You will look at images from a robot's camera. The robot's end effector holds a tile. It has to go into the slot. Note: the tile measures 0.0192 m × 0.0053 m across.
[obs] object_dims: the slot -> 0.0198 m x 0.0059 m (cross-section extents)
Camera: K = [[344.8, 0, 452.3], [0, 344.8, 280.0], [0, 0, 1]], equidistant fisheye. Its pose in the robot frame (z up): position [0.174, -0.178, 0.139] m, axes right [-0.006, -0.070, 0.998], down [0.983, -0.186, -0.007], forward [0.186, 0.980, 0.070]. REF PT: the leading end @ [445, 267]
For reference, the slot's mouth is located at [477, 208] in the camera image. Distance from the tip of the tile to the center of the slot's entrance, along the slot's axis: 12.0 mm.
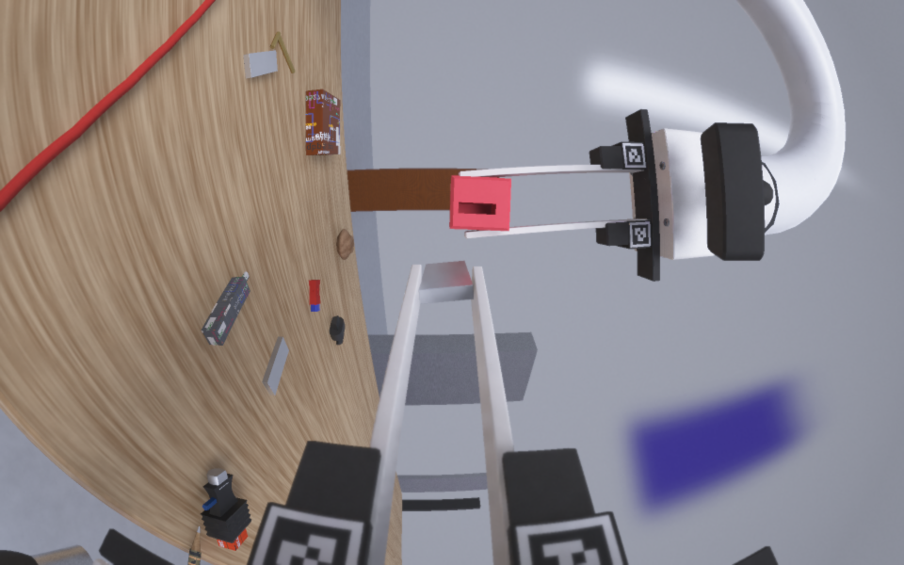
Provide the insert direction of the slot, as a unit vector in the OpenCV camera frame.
[-0.01, -0.19, 0.98]
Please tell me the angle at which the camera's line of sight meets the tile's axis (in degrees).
11°
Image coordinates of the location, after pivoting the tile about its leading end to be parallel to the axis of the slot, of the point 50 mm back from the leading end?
[444, 288]
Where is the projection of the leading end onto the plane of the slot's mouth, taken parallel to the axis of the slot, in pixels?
[445, 264]
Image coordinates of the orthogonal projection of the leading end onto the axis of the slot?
[479, 207]
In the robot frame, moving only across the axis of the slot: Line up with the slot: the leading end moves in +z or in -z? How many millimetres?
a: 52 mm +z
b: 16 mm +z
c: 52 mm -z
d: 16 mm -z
b
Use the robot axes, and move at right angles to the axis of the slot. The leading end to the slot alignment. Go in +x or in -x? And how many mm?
-x, 30 mm
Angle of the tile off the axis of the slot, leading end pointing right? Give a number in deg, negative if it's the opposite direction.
-1
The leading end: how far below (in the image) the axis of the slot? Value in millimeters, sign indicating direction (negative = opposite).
+29
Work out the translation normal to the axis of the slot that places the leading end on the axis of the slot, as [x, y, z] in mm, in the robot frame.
[-29.5, -0.9, 16.2]
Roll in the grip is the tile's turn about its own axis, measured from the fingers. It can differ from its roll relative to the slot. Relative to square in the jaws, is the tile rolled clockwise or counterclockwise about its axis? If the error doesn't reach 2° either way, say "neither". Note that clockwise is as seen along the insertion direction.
counterclockwise
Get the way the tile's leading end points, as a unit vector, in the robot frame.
[-0.04, 1.00, 0.05]
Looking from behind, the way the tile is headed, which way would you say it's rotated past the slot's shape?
Counterclockwise.
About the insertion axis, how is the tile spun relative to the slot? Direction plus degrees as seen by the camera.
CCW 7°
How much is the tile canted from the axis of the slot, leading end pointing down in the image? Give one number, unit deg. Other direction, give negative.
-2
